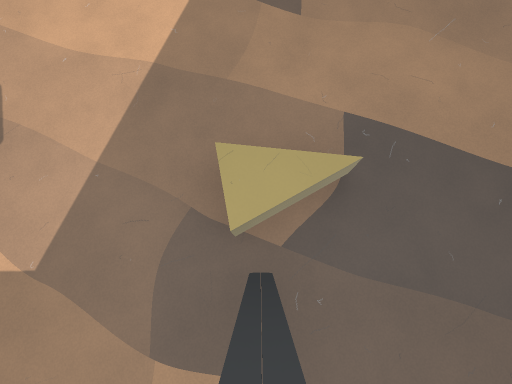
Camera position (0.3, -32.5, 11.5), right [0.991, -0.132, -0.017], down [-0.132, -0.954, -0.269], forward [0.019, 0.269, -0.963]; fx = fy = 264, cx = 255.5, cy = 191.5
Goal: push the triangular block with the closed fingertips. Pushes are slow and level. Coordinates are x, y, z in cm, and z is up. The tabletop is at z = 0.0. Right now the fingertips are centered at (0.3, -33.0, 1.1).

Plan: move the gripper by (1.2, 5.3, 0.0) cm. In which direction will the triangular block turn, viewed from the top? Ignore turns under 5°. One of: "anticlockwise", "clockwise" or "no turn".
clockwise

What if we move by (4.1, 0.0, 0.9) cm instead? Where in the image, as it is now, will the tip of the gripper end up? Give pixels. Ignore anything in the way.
(378, 264)

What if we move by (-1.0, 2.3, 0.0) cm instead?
(228, 220)

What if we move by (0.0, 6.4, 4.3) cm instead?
(230, 51)

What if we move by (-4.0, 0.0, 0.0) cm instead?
(153, 294)

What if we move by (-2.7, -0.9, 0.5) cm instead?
(186, 316)
